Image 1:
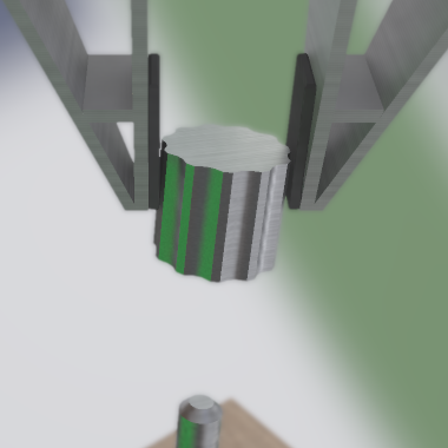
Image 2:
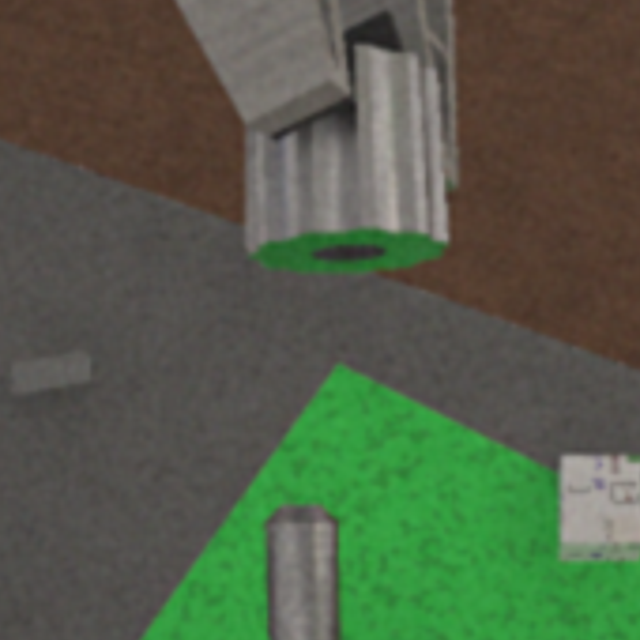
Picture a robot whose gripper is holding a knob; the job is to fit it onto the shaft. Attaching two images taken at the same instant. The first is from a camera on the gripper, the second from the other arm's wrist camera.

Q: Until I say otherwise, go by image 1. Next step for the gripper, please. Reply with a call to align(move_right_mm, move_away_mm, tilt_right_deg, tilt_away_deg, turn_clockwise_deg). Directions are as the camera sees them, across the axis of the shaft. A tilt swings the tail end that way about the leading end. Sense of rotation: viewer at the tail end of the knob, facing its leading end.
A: align(0.2, -5.7, -1, 2, 0)
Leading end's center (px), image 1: (214, 251)
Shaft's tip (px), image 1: (201, 401)
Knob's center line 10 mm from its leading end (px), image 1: (221, 190)
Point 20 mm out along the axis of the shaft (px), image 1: (212, 288)
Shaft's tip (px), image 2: (301, 505)
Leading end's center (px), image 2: (348, 253)
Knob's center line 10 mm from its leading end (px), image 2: (344, 151)
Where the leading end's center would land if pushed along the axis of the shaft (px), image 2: (353, 505)
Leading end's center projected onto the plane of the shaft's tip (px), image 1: (202, 380)
